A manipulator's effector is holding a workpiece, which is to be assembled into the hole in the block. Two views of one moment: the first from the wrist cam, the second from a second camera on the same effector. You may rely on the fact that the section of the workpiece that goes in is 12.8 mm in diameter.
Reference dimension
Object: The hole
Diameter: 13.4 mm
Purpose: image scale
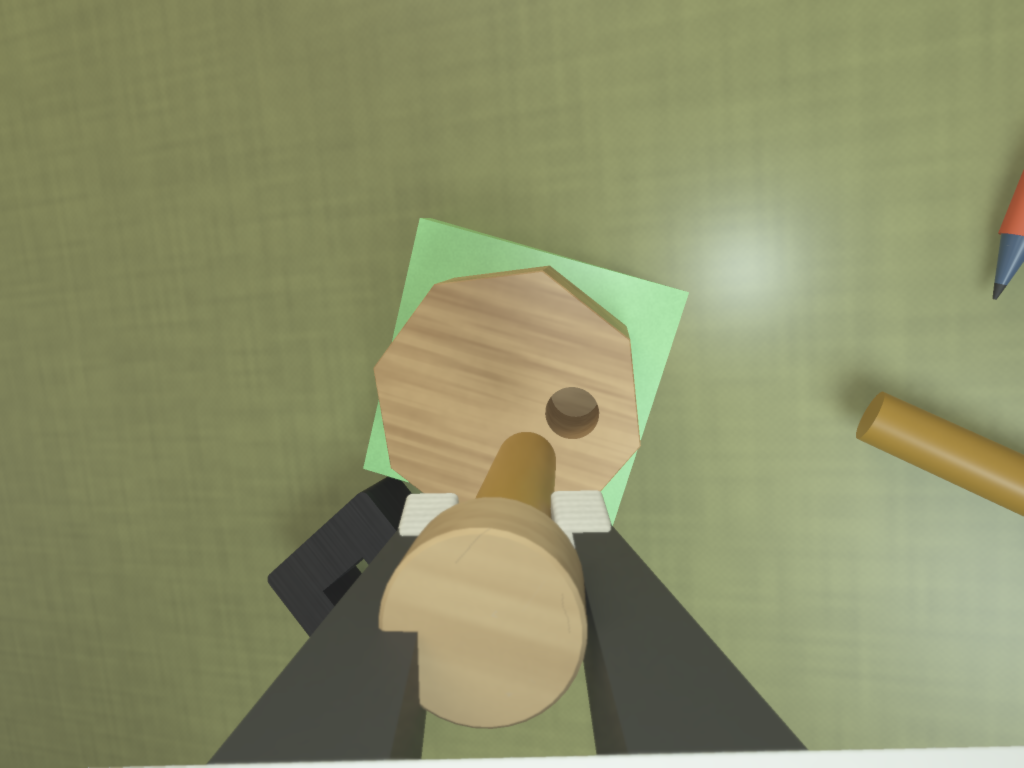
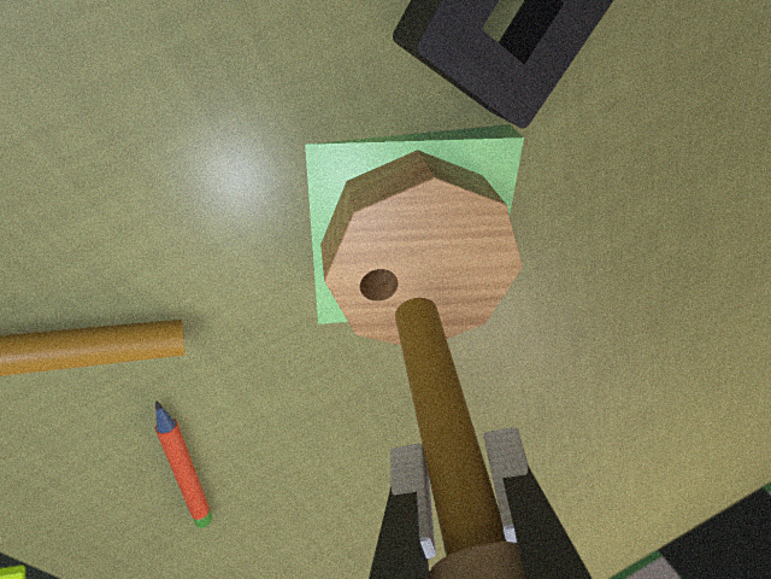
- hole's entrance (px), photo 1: (572, 413)
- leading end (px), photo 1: (526, 461)
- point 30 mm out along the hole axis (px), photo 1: (566, 450)
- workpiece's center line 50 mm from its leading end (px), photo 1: (507, 533)
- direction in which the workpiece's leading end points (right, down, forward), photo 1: [0.08, -0.10, 0.99]
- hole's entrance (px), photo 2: (379, 285)
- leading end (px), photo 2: (416, 313)
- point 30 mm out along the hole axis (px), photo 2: (394, 343)
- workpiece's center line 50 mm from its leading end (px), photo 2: (457, 472)
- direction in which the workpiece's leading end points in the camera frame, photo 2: [-0.14, -0.67, 0.73]
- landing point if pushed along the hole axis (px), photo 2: (400, 268)
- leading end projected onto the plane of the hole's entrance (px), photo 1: (536, 429)
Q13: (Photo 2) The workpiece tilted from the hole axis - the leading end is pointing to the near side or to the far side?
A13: near side
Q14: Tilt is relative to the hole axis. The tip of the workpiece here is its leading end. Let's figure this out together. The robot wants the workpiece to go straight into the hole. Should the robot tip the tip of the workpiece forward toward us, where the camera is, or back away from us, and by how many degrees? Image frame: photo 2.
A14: Back away from us, 7 degrees.
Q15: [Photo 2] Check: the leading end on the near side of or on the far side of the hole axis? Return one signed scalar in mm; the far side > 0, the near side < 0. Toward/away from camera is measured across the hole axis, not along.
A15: -4.3
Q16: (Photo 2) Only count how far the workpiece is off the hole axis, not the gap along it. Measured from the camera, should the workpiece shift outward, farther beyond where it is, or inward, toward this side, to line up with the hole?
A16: Outward
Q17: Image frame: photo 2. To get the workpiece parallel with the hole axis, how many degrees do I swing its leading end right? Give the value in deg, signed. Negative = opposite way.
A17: -3
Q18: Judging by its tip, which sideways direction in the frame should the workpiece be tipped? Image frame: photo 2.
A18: Left
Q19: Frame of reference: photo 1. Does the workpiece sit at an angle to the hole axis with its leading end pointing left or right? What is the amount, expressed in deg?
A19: left, 1°
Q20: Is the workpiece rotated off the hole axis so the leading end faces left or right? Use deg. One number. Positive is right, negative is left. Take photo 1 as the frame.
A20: -1
